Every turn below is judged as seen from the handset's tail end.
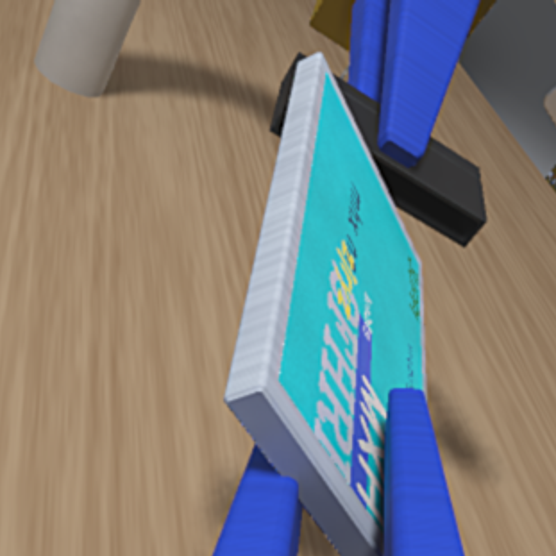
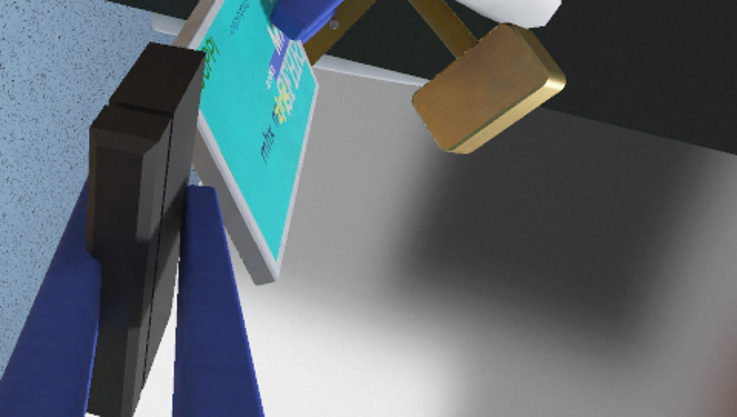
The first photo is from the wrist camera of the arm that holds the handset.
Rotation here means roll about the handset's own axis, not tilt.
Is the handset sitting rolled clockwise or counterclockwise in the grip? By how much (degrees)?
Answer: 27.8 degrees counterclockwise
